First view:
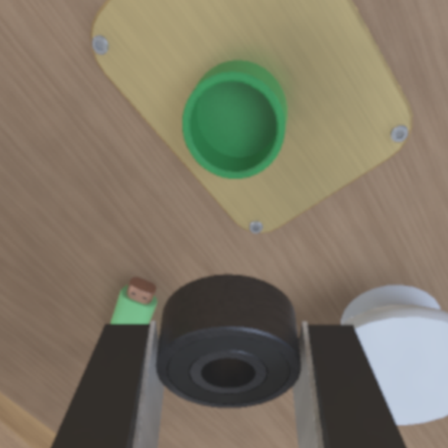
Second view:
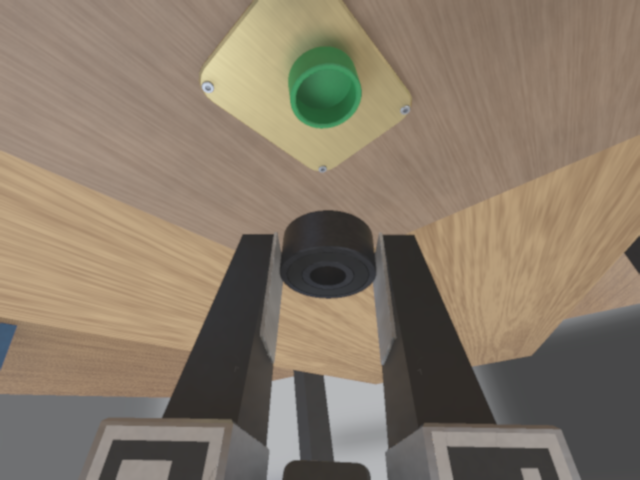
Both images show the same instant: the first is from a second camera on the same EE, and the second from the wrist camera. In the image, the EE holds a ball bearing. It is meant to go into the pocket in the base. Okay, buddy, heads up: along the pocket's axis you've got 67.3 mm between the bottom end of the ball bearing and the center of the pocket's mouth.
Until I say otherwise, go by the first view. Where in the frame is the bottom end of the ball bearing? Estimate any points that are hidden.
[228, 321]
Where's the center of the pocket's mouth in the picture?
[232, 130]
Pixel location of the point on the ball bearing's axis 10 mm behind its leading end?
[228, 370]
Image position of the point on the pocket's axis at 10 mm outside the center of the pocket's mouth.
[227, 144]
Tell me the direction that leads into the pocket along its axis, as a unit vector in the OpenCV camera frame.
[0.16, -0.68, 0.72]
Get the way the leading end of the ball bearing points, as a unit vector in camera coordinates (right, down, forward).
[0.02, -0.78, 0.63]
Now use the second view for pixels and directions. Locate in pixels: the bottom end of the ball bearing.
[328, 240]
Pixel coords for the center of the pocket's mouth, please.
[326, 99]
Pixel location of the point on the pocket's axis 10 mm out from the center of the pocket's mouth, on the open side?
[330, 116]
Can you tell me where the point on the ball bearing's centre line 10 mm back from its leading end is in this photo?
[327, 274]
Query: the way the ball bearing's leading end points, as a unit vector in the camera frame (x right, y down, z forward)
[0.02, -0.78, 0.63]
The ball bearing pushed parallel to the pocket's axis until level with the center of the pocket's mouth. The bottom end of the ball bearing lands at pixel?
[302, 84]
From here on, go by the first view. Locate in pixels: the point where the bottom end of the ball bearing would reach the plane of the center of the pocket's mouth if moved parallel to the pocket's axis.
[263, 159]
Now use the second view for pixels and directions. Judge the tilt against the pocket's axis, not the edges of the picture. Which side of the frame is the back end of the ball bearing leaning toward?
Left
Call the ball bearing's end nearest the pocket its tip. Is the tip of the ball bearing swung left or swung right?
It's swung right.
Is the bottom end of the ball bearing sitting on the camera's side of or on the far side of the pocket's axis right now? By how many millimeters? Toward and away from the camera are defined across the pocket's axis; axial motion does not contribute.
camera's side, 8.6 mm
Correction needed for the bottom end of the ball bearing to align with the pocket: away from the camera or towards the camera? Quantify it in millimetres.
away, 8.6 mm
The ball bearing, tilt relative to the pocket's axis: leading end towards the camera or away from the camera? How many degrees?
away, 9°
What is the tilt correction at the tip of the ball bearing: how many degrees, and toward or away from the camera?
9° toward the camera
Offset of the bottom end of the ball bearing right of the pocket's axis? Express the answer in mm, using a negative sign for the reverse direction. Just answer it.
-7.6
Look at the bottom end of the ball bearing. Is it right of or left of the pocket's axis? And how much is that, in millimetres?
left, 7.6 mm
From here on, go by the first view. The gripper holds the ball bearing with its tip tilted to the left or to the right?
The tip is tilted to the left.
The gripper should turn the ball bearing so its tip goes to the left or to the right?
So the tip goes to the right.
